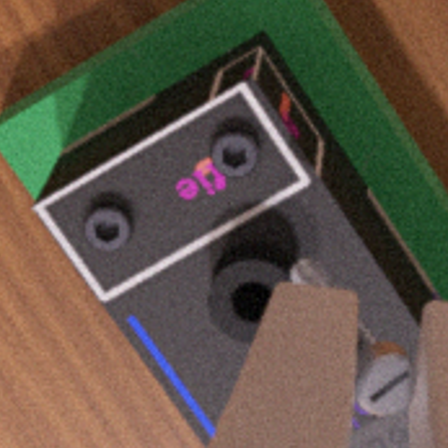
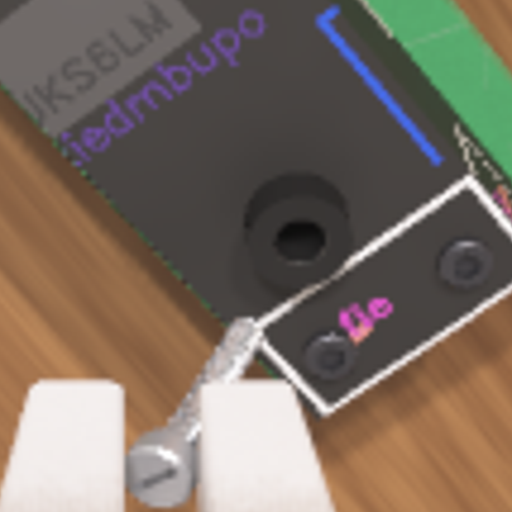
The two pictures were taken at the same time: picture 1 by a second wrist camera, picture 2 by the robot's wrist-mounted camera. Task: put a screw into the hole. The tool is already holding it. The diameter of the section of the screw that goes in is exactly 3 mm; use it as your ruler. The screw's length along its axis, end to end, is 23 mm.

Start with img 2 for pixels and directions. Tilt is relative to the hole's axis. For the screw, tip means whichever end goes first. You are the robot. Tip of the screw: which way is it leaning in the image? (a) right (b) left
a
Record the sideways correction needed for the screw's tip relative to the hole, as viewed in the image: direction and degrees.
Left, 21°
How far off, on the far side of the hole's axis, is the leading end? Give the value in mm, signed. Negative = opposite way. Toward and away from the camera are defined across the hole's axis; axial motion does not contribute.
+5
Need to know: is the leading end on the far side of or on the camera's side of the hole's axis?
Far side
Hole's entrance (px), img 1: [253, 302]
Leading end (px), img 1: [304, 271]
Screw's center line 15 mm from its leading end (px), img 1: [358, 343]
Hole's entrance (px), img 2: [300, 243]
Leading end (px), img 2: [248, 331]
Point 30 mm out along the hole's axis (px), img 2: [334, 441]
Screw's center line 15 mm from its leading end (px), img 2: [189, 425]
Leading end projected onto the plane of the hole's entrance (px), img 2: [245, 304]
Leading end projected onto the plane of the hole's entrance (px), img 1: [307, 251]
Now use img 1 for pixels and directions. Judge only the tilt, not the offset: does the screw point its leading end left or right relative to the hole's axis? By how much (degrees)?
21° left
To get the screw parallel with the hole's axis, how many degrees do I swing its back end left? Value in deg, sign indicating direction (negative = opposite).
+21
